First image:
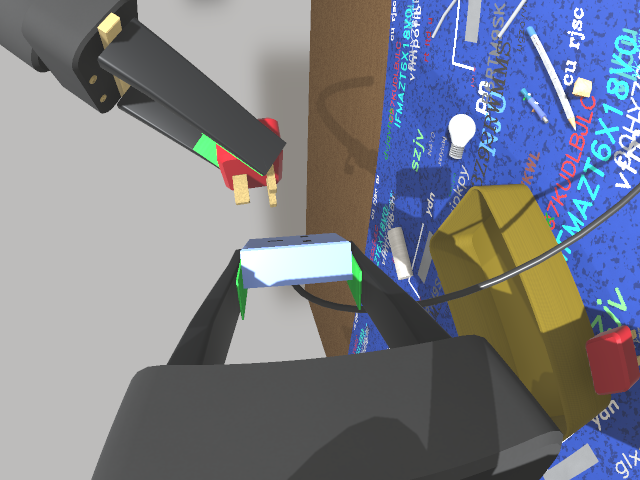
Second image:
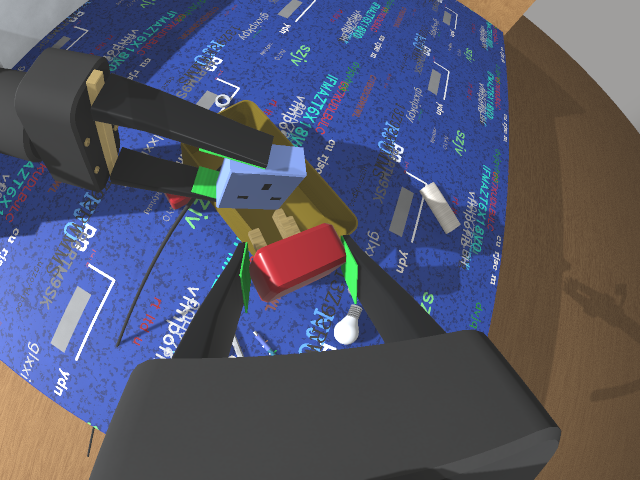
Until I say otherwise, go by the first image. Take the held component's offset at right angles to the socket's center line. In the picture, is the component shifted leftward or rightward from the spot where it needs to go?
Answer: It's shifted leftward.

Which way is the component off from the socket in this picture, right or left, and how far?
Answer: Left, 16.3 mm

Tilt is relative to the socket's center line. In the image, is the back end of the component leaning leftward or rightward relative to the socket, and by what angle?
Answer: Leftward, 4.5°

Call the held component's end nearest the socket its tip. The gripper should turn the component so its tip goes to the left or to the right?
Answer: So the tip goes to the left.

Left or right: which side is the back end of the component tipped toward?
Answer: Left

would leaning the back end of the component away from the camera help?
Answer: no

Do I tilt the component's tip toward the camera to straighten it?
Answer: No.

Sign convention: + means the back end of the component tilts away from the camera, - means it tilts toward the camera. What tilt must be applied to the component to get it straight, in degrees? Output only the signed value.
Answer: -20.4
